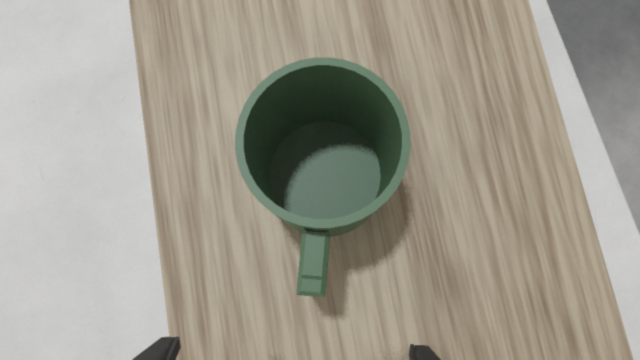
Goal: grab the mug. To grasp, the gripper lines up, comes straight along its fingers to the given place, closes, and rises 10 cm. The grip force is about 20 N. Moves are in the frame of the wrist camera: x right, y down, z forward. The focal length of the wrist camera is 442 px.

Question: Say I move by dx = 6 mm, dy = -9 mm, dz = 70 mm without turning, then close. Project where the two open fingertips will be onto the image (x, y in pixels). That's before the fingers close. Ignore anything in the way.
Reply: (243, 264) and (391, 268)

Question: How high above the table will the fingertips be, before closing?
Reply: 56 mm

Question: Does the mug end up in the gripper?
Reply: Yes.
